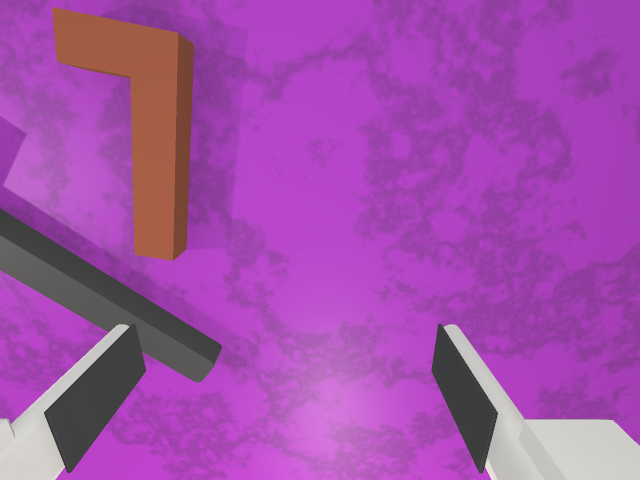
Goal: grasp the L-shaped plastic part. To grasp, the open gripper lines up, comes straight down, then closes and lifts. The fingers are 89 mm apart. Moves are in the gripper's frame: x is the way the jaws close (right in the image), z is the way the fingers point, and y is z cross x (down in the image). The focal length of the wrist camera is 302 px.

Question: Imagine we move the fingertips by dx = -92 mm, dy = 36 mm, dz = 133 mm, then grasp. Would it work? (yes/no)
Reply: no

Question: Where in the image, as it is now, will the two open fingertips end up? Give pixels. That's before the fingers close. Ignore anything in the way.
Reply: [127, 271] and [244, 271]
